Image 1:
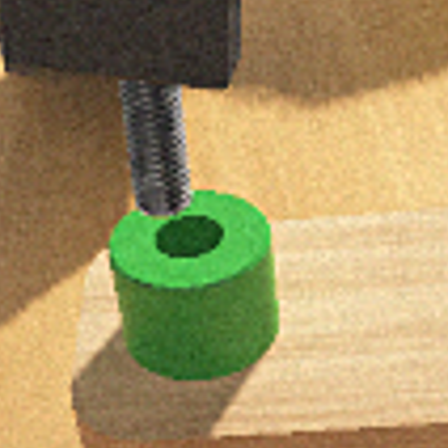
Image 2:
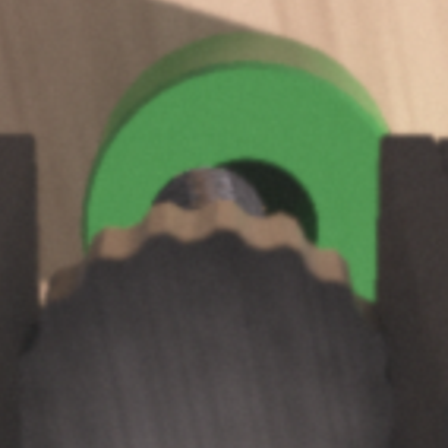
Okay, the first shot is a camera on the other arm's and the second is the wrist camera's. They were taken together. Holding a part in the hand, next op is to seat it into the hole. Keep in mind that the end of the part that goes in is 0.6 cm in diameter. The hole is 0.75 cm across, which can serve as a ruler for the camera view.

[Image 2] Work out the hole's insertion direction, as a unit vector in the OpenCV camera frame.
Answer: [0.01, -0.25, 0.97]
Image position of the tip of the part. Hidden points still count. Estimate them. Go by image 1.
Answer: [163, 202]
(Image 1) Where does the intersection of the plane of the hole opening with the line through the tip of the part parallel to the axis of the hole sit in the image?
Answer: [170, 247]
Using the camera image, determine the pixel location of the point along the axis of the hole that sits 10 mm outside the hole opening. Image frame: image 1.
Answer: [177, 158]
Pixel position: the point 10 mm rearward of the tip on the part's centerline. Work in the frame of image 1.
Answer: [153, 118]
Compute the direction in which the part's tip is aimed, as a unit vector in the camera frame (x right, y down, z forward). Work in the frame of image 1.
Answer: [0.09, 0.79, 0.61]
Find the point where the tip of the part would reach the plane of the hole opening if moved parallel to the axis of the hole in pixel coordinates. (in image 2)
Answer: [207, 201]
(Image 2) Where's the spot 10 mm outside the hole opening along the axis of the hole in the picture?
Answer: [247, 269]
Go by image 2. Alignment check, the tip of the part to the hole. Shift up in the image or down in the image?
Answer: Down
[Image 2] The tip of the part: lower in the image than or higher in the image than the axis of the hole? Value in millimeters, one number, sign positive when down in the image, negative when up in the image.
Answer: -1
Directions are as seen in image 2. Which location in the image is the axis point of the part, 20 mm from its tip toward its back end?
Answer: [205, 327]
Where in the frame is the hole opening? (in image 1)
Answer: [188, 236]
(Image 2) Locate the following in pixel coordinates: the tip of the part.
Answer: [205, 223]
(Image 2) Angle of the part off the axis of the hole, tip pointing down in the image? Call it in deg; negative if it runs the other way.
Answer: -2
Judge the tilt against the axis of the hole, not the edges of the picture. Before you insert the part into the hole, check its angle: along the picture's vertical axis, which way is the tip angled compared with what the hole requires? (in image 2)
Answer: Up
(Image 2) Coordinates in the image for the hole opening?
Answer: [247, 229]
